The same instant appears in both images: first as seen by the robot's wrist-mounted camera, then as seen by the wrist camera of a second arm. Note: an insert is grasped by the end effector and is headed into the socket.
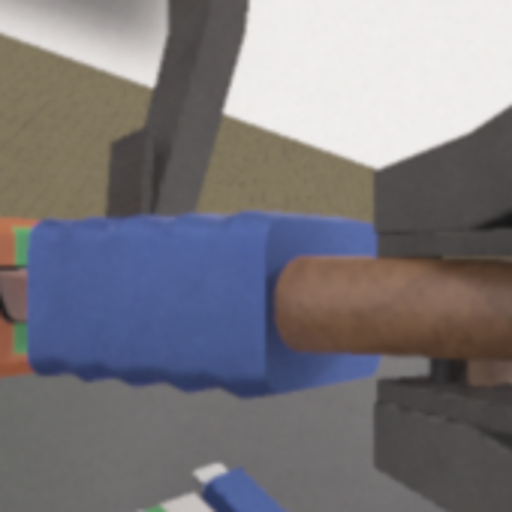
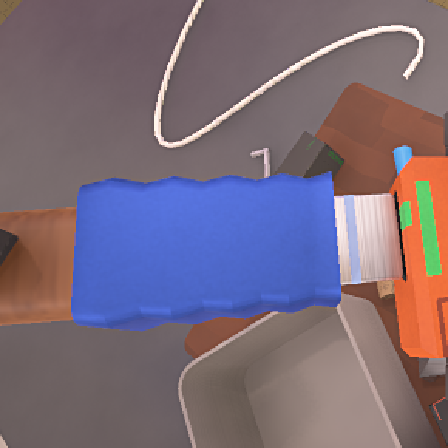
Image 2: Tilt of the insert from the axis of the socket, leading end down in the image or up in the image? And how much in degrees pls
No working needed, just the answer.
0°
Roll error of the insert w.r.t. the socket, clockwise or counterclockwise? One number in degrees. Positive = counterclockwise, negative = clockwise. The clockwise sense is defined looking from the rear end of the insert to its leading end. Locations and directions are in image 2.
0
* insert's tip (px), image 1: (47, 293)
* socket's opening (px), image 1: (45, 293)
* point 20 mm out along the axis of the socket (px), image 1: (139, 296)
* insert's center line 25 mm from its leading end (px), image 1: (168, 297)
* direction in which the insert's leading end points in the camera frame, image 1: [-0.85, 0.01, 0.53]
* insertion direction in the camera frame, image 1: [-0.85, 0.01, 0.53]
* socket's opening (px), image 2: (397, 238)
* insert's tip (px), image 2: (395, 238)
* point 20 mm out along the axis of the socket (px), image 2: (295, 245)
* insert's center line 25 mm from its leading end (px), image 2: (265, 248)
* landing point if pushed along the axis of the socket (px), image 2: (397, 238)
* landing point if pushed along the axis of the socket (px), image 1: (45, 293)
